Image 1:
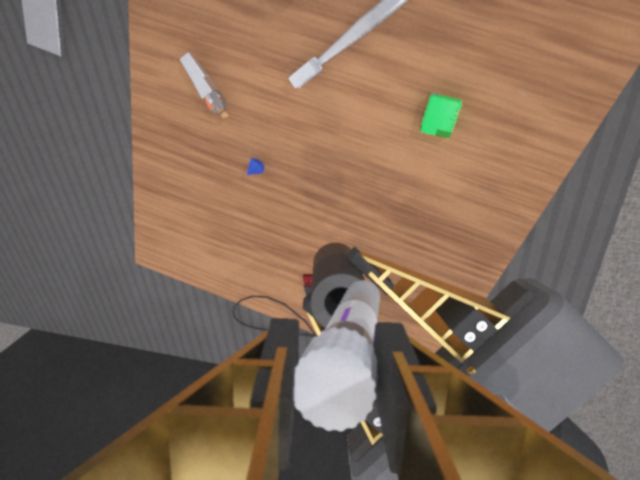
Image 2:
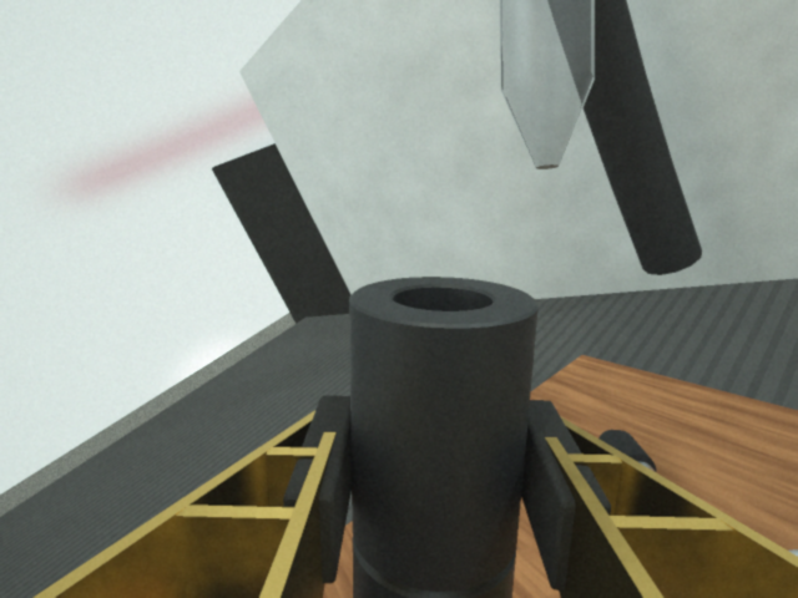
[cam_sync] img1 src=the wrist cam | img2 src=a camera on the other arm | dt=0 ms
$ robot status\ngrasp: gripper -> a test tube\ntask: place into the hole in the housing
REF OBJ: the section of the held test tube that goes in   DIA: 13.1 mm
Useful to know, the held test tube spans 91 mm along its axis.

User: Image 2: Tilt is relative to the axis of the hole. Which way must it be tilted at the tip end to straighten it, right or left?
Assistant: left

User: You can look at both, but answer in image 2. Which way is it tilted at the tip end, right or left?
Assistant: right

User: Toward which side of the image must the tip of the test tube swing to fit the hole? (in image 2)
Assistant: Left

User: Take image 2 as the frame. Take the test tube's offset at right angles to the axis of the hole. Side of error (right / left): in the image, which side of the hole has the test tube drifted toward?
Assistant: Right

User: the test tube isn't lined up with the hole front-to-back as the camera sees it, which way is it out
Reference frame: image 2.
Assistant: back, away from the camera

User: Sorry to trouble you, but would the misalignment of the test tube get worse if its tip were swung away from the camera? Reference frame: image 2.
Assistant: No
